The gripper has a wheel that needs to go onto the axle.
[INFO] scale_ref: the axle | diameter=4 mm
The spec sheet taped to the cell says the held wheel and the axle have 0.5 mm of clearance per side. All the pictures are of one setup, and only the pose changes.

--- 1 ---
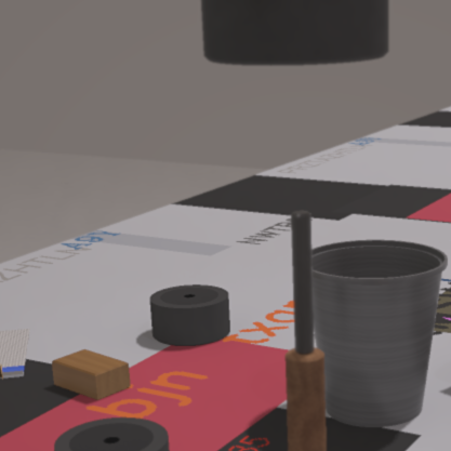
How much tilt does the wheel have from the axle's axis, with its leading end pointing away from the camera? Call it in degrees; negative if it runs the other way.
0
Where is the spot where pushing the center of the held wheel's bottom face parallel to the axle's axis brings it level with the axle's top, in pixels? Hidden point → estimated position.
(300, 212)
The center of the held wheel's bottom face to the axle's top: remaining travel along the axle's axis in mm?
30 mm

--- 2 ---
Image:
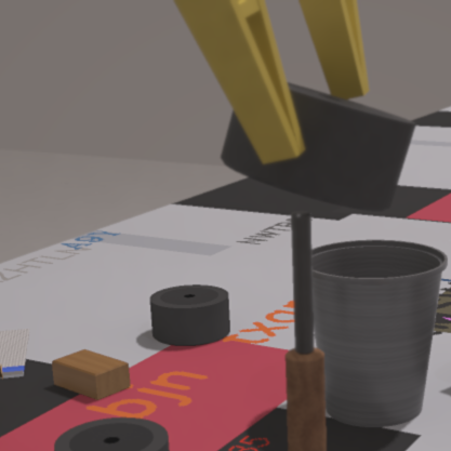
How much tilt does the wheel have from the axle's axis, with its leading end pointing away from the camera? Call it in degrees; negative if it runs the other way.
-4
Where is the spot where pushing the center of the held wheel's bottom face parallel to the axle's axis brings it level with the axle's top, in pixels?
(305, 211)
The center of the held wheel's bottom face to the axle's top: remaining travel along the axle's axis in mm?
5 mm

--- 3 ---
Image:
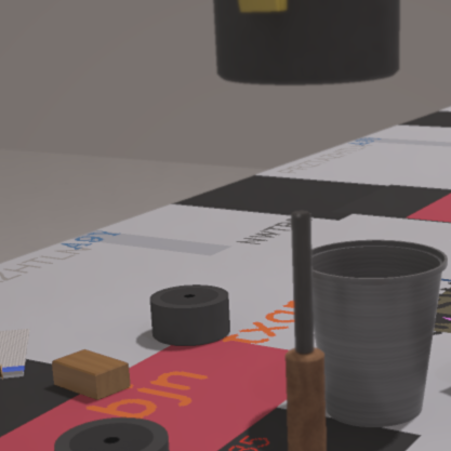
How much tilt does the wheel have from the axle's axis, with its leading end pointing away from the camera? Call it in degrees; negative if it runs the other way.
0
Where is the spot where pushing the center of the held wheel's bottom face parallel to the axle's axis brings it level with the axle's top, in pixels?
(311, 210)
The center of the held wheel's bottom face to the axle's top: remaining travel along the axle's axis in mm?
26 mm

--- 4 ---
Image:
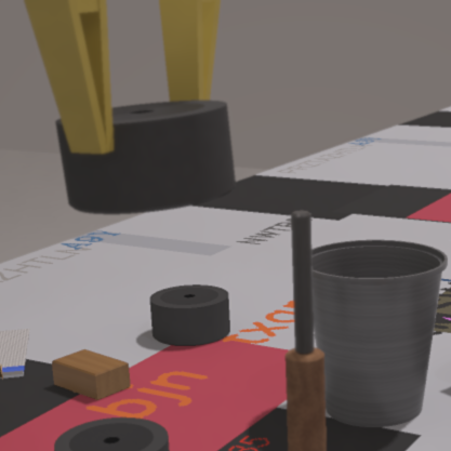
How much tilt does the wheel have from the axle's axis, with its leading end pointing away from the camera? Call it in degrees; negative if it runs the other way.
-1
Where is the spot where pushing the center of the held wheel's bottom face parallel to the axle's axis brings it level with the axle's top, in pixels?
(153, 202)
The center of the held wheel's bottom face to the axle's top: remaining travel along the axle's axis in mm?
1 mm

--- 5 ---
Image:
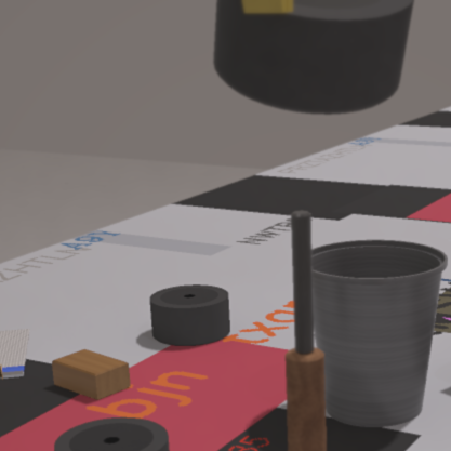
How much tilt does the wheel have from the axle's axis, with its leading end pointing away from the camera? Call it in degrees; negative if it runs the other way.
19
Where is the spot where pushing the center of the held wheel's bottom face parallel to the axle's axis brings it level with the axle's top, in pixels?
(310, 216)
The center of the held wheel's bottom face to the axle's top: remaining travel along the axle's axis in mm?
27 mm

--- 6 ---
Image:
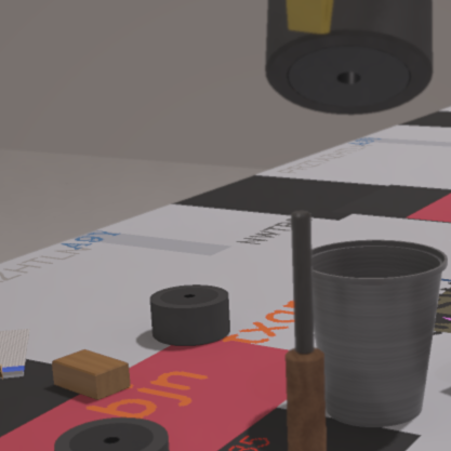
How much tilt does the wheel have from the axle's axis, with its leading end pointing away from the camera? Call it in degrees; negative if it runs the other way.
-35
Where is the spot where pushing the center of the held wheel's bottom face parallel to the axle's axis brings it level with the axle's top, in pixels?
(350, 191)
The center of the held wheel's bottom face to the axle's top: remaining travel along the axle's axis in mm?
24 mm

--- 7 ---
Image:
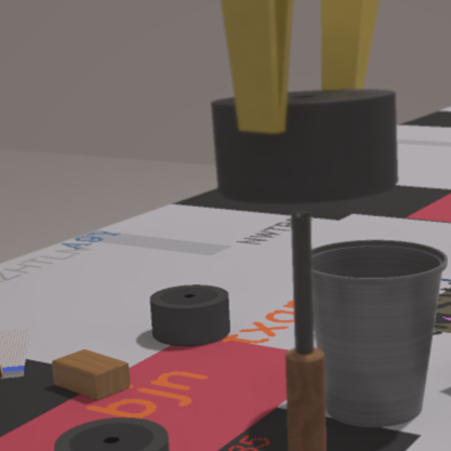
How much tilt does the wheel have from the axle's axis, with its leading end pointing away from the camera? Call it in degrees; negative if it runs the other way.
-3
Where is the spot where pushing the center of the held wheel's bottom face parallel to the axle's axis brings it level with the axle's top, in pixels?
(308, 215)
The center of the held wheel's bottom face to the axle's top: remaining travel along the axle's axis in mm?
5 mm
